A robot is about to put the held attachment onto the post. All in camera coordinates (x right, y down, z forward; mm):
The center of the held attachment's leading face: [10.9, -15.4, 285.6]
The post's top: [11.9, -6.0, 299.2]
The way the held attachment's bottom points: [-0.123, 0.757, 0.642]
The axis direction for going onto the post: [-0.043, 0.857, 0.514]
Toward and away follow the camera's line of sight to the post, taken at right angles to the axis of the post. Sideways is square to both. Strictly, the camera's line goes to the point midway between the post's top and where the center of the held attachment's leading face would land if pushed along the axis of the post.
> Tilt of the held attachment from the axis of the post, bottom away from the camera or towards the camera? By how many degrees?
9° away
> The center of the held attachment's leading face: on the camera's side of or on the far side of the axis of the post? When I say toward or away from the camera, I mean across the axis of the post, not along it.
camera's side
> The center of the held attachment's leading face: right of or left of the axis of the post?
left
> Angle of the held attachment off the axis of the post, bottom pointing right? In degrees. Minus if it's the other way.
-5
